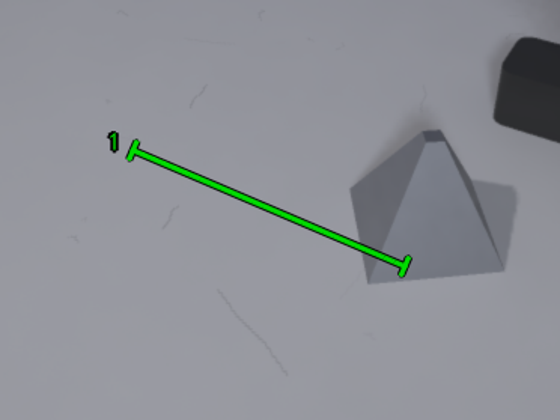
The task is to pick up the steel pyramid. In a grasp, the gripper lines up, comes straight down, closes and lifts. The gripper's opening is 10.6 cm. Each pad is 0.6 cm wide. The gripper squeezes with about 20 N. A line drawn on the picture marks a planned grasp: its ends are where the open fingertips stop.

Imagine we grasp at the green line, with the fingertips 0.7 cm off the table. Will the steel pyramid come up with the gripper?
No
